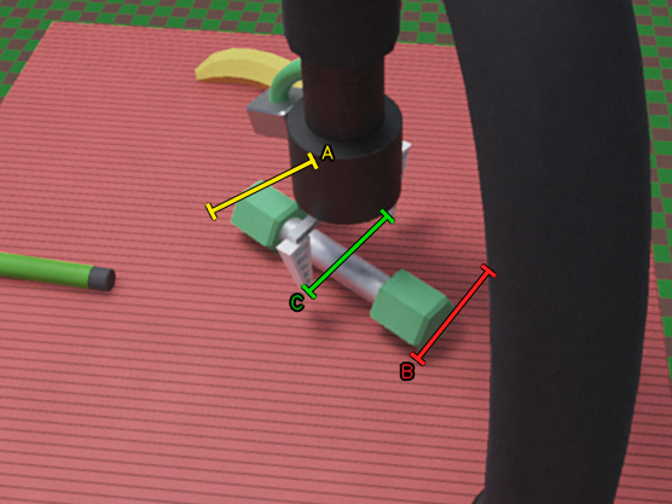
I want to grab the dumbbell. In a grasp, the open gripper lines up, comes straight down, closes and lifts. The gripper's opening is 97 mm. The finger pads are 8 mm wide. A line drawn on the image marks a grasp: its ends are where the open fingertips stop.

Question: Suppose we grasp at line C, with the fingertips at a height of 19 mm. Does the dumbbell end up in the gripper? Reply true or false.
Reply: true
